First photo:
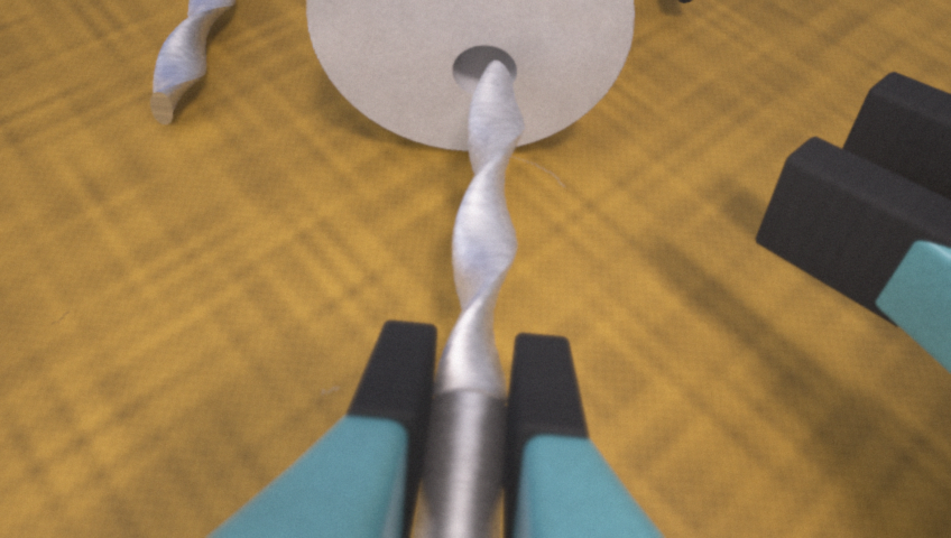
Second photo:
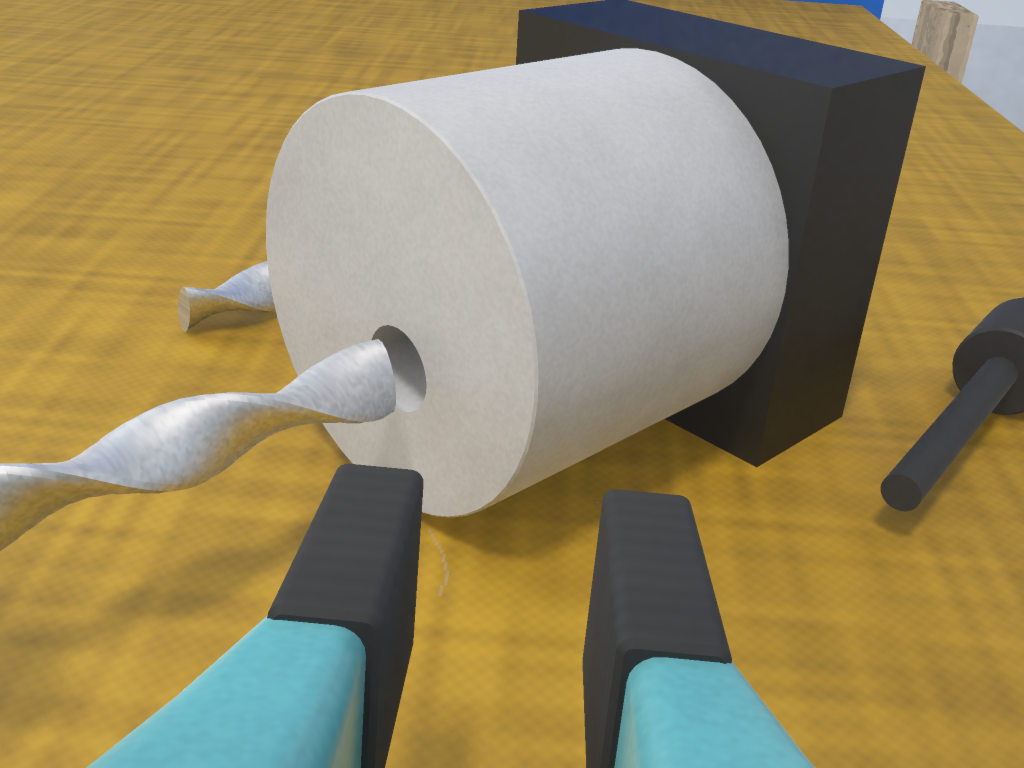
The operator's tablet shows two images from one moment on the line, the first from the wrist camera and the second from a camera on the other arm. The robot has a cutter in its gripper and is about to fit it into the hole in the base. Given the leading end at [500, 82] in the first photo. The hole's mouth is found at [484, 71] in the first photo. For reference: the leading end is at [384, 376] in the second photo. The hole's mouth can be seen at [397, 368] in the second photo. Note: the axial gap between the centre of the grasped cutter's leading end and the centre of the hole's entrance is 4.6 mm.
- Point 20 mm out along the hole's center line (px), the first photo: [481, 146]
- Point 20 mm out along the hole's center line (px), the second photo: [275, 413]
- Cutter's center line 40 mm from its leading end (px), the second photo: [95, 473]
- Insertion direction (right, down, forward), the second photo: [0.72, -0.30, 0.62]
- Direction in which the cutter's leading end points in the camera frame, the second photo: [0.76, -0.28, 0.59]
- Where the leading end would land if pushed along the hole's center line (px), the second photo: [411, 366]
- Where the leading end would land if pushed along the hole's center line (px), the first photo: [500, 66]
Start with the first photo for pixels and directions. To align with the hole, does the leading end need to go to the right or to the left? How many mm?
Left, 3.1 mm
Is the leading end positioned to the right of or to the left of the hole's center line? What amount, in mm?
Right, 3.1 mm
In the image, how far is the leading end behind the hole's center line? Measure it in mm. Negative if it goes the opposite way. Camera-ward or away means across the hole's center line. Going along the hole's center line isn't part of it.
-1.5
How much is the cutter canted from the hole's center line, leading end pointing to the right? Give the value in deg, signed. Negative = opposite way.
3
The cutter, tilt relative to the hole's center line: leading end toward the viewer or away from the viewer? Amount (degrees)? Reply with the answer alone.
0°
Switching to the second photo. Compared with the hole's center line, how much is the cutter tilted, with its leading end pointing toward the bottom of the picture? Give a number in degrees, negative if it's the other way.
2
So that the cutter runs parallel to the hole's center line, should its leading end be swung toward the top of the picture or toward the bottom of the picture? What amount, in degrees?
Up, 2°
